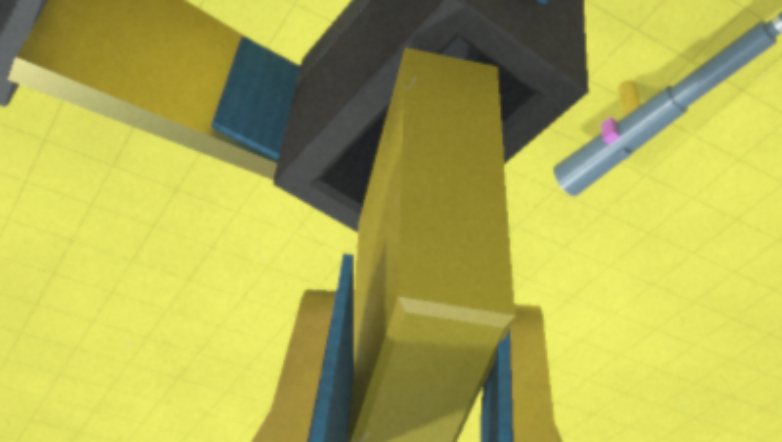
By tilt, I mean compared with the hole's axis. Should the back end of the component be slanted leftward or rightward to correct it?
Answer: It should be slanted leftward.

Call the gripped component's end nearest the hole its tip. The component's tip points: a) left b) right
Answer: a

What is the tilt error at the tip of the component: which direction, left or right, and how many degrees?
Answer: Left, 4°

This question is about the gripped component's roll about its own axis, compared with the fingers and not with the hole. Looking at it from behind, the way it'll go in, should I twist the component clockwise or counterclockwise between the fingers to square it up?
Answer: counterclockwise

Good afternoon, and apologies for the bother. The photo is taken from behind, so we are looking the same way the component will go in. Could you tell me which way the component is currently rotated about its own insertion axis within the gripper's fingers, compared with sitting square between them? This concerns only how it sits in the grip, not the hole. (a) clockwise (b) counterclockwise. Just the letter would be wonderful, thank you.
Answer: a

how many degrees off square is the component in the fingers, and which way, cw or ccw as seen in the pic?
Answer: 11° cw

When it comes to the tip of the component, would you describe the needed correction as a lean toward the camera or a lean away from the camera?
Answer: Toward

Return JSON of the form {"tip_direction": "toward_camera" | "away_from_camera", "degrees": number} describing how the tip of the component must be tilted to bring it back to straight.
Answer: {"tip_direction": "toward_camera", "degrees": 2}

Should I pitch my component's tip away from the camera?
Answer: No.

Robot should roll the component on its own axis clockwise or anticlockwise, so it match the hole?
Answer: clockwise

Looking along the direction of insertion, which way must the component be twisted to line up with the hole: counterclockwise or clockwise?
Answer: clockwise
